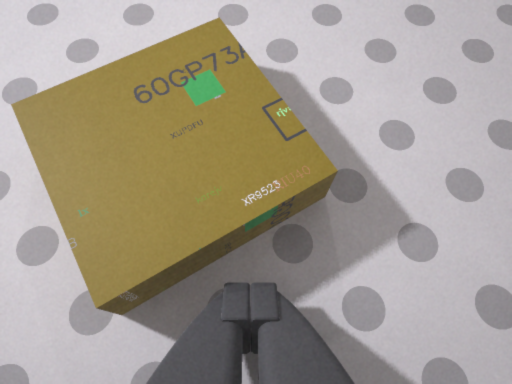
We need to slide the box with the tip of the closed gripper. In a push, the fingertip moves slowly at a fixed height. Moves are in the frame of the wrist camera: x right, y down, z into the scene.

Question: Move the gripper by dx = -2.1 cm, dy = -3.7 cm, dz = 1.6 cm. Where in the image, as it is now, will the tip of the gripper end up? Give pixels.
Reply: [199, 197]

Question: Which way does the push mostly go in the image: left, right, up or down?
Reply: up

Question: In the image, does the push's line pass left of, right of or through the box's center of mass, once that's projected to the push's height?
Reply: Through it

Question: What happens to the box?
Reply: It slides along with almost no turn.

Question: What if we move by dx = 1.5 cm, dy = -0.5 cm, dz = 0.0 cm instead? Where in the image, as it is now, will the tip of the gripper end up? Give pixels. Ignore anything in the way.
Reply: [290, 286]

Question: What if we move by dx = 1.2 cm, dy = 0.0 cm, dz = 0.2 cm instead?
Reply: [282, 297]

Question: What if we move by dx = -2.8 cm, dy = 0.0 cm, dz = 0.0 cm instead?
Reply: [175, 299]
